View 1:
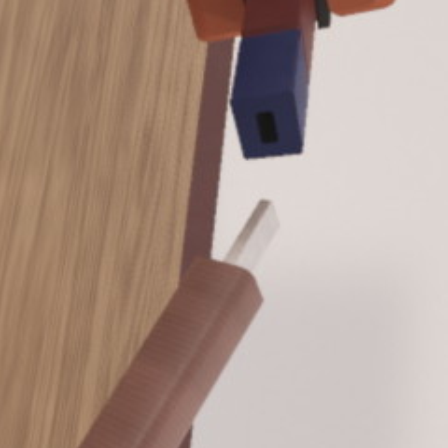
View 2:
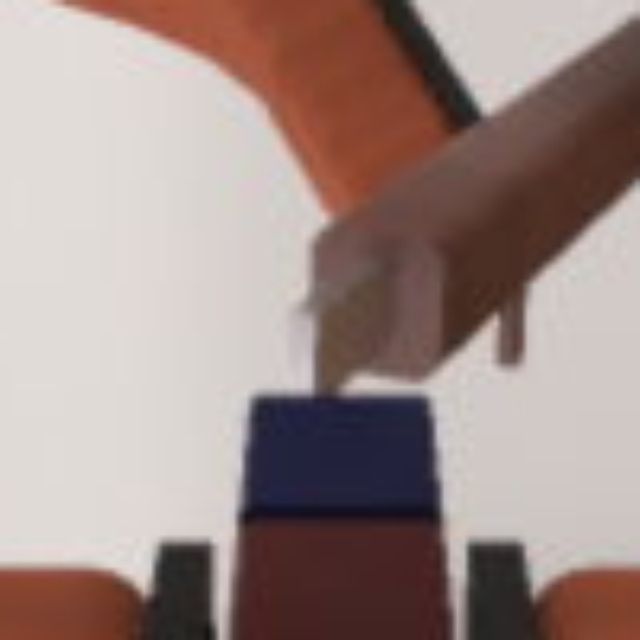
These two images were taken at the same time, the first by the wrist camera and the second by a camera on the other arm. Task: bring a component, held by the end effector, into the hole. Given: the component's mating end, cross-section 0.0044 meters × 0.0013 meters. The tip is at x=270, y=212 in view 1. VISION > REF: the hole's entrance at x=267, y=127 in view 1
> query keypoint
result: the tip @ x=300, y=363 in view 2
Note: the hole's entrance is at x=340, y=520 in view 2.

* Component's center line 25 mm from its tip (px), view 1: x=148, y=415
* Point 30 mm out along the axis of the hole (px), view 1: x=237, y=361
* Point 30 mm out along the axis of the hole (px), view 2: x=340, y=259
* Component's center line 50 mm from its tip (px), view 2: x=616, y=110
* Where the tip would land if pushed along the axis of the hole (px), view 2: x=294, y=492
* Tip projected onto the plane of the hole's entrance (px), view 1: x=281, y=118
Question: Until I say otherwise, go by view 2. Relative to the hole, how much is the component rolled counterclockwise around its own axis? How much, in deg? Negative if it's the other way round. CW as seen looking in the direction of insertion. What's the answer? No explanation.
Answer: 3
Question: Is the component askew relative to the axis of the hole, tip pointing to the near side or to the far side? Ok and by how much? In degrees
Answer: Near side, 1°
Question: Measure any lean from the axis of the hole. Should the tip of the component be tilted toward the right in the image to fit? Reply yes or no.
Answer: yes
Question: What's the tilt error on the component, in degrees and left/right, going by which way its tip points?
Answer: 22° left
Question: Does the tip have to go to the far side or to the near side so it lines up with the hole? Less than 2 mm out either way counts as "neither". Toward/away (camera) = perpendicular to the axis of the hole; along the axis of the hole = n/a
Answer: neither
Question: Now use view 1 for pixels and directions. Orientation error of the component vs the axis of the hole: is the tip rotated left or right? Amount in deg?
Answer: Right, 21°
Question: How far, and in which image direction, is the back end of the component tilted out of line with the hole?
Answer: 21° to the left
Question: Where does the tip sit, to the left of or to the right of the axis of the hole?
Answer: Right
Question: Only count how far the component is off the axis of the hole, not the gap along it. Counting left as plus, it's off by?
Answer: -1.4 mm
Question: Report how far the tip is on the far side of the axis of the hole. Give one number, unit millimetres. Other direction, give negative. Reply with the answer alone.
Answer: -1.4
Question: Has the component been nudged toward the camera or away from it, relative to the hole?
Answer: Toward it
